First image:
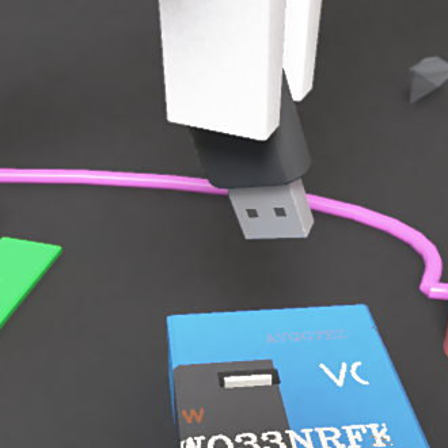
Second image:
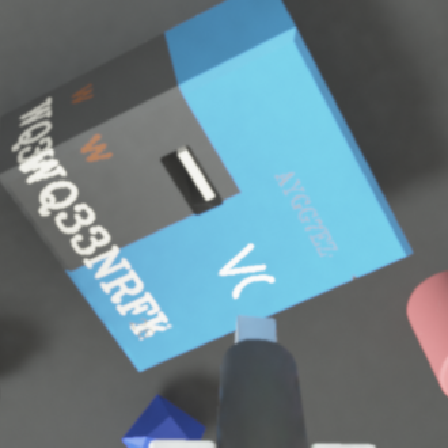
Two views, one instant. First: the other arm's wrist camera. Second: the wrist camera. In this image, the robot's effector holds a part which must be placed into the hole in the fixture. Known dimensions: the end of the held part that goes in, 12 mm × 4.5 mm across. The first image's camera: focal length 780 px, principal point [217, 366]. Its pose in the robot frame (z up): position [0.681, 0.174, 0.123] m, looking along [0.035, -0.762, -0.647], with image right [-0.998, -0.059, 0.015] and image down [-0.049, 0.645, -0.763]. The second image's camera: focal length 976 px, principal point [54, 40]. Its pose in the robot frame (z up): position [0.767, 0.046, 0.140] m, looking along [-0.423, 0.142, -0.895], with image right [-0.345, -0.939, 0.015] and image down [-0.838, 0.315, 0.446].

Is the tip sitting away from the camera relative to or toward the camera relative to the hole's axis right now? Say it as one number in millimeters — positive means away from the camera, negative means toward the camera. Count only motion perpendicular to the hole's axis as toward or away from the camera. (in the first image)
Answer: +1.6

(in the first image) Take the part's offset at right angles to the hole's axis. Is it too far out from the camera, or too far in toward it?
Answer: Too far out from the camera, 1.6 mm.

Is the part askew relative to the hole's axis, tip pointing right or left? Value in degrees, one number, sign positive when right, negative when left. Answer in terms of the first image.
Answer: +20

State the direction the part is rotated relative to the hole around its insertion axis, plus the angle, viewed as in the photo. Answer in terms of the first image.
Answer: clockwise, 31°

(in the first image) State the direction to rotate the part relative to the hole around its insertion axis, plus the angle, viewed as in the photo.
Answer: counterclockwise, 31°

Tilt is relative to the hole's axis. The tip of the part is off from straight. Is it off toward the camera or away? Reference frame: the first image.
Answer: away

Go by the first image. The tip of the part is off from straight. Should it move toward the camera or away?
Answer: toward
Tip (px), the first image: [279, 231]
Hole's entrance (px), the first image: [249, 378]
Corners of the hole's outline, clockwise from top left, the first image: [217, 372], [277, 368], [281, 384], [220, 388]
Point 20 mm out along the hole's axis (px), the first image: [253, 297]
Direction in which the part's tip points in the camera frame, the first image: [0.33, 0.68, 0.65]
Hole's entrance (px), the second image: [192, 181]
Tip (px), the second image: [252, 362]
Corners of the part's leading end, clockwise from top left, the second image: [237, 313], [275, 317], [268, 410], [230, 405]
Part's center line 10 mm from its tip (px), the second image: [254, 405]
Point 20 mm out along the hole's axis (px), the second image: [213, 268]
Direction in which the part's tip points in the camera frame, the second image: [0.17, -0.16, 0.97]
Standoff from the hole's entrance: 33.5 mm
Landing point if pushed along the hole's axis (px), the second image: [209, 198]
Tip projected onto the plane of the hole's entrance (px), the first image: [268, 374]
